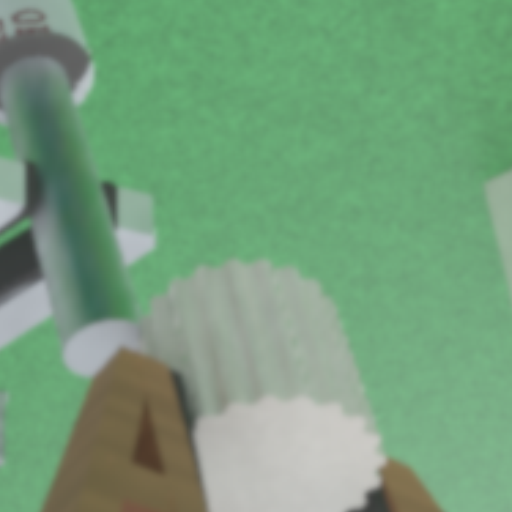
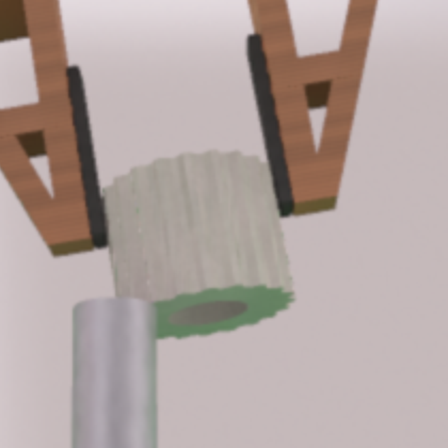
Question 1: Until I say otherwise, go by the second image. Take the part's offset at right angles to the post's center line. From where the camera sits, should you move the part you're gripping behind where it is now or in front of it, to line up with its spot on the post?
In front

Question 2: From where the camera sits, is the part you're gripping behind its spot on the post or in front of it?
Behind

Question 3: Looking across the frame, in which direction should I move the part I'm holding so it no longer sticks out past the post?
To the left.

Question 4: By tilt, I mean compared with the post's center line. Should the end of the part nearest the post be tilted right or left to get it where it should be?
left
